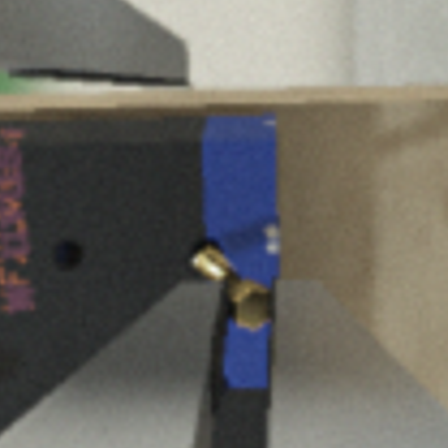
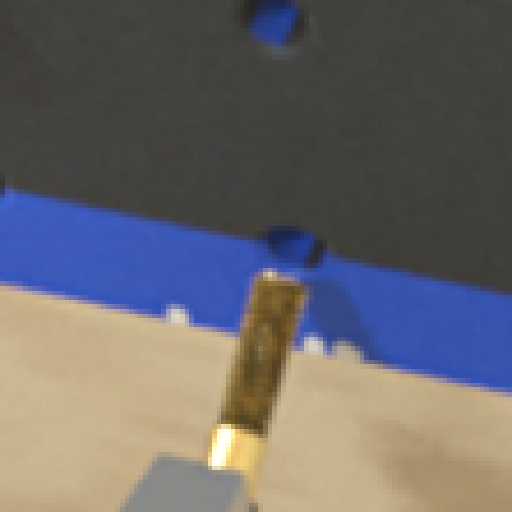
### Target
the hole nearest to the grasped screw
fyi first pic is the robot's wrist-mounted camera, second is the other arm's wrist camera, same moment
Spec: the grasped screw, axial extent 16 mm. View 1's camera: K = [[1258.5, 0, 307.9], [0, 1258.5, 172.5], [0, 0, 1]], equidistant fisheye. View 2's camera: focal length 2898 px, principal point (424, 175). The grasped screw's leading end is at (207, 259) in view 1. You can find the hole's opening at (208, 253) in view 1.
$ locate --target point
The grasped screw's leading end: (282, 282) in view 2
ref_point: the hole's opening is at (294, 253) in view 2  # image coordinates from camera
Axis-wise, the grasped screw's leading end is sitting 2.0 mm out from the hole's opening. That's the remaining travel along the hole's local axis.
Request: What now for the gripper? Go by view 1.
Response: Tilt the grasped screw's rear end 21.3° left and 5.3° away from the camera, pivoting on its tip. Then push it straight in.

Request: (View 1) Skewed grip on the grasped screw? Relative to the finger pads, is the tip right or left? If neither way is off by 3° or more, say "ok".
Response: left
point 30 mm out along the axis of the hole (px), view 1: (189, 361)
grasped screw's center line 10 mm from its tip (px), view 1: (235, 288)
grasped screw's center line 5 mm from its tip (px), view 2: (257, 375)
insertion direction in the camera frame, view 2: [0.28, -0.74, 0.62]
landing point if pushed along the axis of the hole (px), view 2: (293, 253)
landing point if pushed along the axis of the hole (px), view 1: (208, 253)
